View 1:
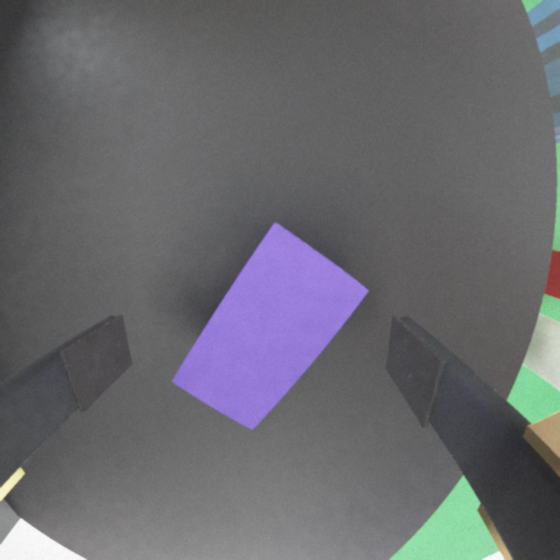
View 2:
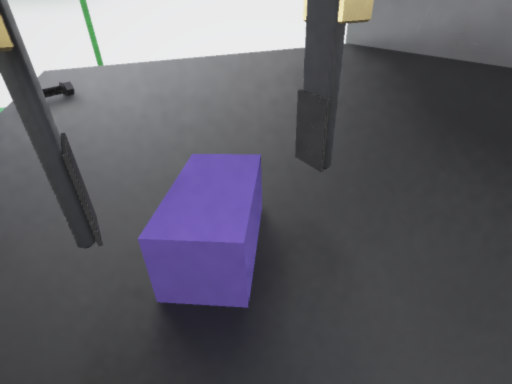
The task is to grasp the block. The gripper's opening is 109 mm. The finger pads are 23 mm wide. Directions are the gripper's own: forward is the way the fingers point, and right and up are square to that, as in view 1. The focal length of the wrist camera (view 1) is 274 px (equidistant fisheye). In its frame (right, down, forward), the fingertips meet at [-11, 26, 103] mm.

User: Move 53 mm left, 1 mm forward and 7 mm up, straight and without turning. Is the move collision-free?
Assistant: No.
